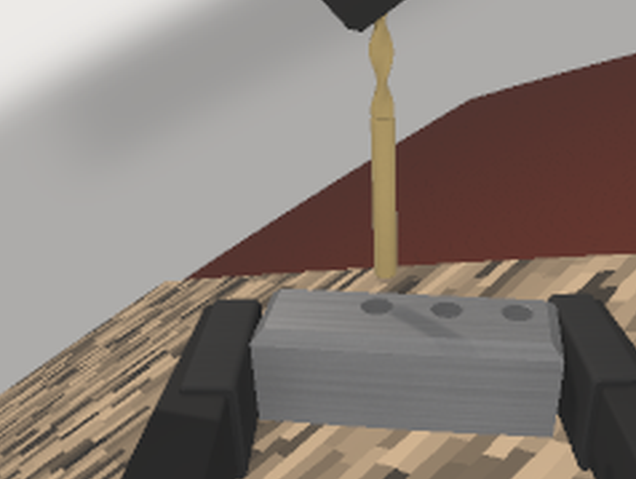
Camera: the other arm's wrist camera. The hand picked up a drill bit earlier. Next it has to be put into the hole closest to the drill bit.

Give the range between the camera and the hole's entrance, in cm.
13.1 cm
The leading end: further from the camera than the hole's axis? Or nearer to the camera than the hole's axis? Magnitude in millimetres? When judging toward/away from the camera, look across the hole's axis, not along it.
Further, 1 mm
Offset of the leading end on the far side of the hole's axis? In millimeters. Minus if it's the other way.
1
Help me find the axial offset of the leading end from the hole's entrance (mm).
6 mm
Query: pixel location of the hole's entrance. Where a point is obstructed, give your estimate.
[377, 305]
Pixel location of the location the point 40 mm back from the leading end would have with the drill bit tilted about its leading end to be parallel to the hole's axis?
[380, 43]
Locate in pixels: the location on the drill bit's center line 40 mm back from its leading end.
[380, 43]
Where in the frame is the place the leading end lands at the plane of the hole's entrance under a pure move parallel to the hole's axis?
[386, 304]
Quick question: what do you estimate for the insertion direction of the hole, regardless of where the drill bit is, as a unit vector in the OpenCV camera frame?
[0.03, 0.85, 0.52]
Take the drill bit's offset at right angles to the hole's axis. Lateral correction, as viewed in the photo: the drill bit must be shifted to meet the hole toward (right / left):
Left
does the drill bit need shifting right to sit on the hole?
no
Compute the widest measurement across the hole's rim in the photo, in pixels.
31 px
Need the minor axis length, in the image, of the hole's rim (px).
16 px
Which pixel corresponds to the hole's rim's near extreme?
[377, 313]
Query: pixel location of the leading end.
[385, 274]
